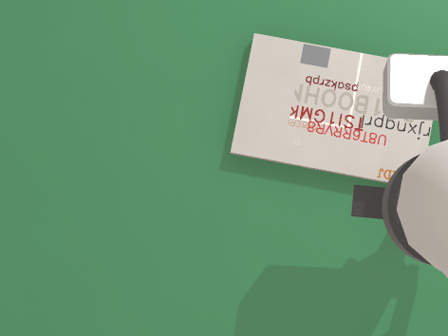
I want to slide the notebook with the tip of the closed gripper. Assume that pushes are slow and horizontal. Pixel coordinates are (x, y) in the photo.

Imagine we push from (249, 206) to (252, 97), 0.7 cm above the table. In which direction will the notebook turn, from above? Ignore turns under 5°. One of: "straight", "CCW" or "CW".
CW
